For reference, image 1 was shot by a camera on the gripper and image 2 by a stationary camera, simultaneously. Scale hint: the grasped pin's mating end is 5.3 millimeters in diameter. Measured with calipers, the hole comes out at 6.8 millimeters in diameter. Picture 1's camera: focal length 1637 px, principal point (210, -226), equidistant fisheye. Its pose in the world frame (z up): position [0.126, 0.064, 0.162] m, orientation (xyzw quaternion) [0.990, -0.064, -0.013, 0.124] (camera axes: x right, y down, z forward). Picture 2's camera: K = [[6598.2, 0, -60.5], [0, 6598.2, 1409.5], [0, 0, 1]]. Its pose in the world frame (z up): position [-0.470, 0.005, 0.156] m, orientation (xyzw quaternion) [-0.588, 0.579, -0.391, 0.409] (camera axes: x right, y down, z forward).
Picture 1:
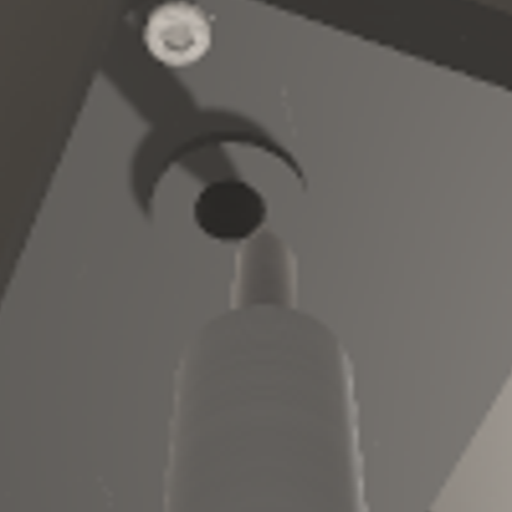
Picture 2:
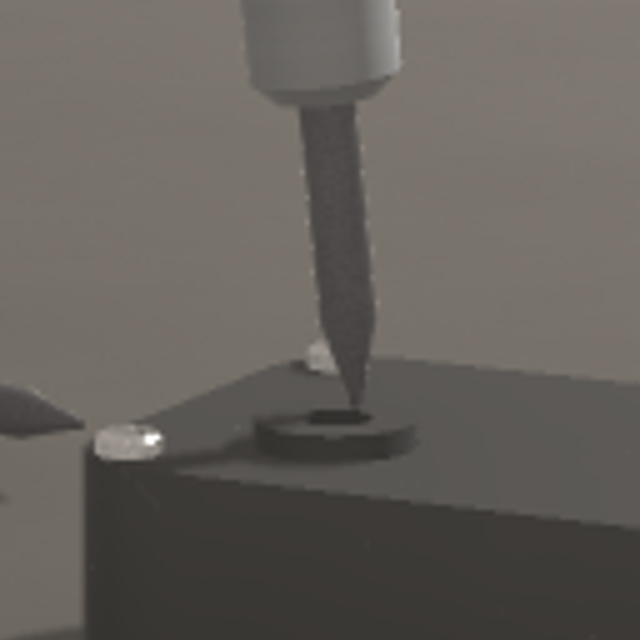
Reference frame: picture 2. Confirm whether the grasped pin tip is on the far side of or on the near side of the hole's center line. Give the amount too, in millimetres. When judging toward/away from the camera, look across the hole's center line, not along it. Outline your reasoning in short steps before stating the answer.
Picture 2: leading end at (356, 407), hole at (335, 417)
Picture 1: leading end at (264, 226), hole at (229, 211)
Let g be the gap along the axis, d the offset away from picture 2's camera, and s the offset to the right in picture 2
s ≈ 1.9 mm
In picture 2 it looks 0.9 mm out along the axis: 0.98 g + 0.22 d = 0.9
In picture 1 it looks 3.3 mm across the axis (right is positive): 1.0 d + 0.09 s = 3.3
Solving: g = 0.2 mm, d = 3.1 mm
Answer: far side, 3.1 mm
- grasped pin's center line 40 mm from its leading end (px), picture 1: (264, 443)
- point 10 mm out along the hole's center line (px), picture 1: (229, 264)
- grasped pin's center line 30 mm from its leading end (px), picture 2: (324, 76)
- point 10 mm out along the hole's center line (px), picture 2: (336, 307)
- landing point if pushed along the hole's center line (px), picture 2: (356, 410)
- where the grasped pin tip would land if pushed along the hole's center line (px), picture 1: (264, 225)
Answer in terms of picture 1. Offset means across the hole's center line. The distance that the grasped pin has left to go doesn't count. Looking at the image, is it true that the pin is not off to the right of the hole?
No
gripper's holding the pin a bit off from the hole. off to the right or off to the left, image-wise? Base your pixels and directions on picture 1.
to the right
